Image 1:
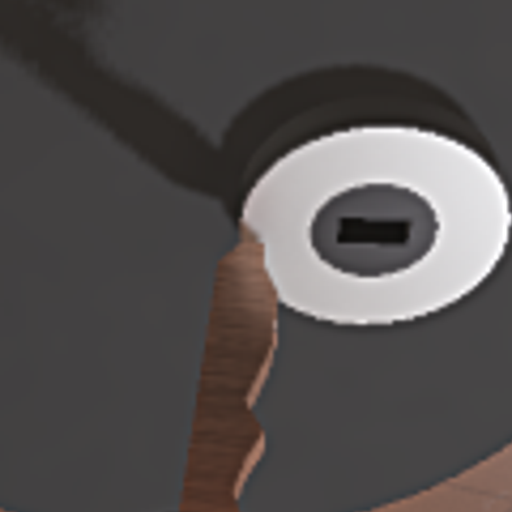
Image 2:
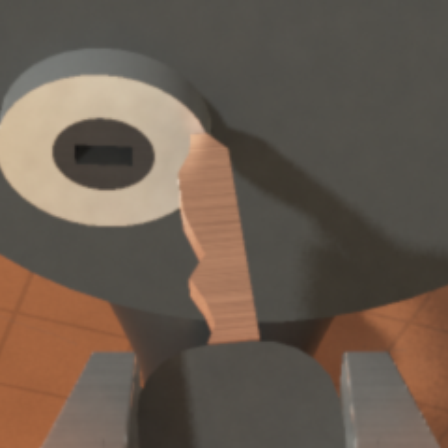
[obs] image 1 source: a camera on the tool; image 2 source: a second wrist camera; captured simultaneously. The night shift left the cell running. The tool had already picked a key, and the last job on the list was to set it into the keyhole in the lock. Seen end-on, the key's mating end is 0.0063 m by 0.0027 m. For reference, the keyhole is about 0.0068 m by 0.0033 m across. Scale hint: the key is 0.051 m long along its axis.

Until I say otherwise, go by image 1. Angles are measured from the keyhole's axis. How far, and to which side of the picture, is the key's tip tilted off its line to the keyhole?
7° to the right

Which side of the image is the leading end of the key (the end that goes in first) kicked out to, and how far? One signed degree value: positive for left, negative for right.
-7°

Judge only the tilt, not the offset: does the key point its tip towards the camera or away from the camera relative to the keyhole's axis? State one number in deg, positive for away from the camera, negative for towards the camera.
-2

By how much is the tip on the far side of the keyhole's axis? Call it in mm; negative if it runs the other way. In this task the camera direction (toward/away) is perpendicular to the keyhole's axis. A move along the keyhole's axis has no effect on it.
+1.3

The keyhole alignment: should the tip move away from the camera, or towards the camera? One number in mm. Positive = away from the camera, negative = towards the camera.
-1.3

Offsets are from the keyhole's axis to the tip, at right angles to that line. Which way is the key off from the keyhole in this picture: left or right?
left

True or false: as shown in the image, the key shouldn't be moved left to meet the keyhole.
True
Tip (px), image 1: (253,251)
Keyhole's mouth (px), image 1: (374,231)
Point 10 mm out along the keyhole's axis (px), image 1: (382,306)
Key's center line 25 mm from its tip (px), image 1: (225,462)
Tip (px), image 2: (198,142)
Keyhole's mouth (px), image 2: (103,155)
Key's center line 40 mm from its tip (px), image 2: (238,421)
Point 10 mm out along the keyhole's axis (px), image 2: (97,217)
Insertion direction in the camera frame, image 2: [0.00, -0.70, 0.71]
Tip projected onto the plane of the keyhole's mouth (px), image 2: (198,140)
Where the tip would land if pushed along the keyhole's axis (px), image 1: (253,249)

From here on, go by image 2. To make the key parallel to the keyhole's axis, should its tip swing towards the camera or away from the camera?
Towards

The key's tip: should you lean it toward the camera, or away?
toward
